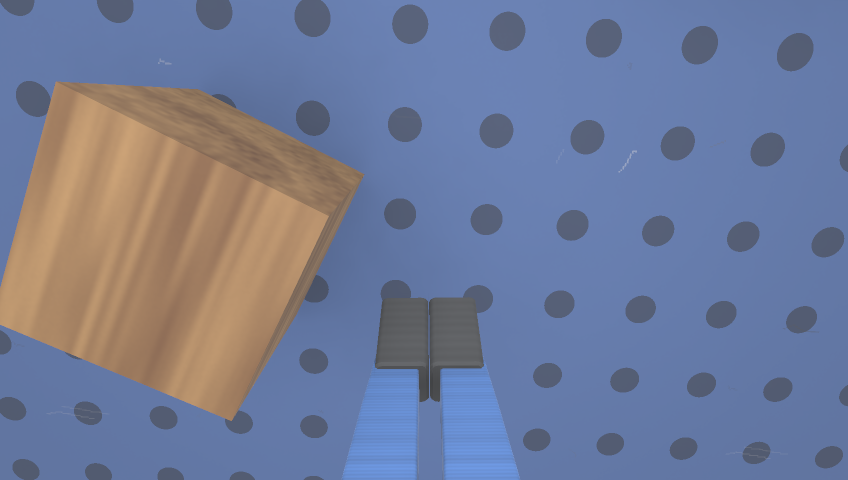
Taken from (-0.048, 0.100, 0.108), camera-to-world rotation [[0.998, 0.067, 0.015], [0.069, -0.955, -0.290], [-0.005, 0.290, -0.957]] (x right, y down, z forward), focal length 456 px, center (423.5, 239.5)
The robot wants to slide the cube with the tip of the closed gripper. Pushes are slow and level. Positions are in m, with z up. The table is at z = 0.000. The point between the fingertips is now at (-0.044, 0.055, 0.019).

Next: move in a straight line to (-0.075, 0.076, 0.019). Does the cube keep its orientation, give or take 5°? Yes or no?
No

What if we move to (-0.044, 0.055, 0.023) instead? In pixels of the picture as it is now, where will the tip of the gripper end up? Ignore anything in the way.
(428, 325)

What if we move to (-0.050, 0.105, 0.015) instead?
(417, 71)
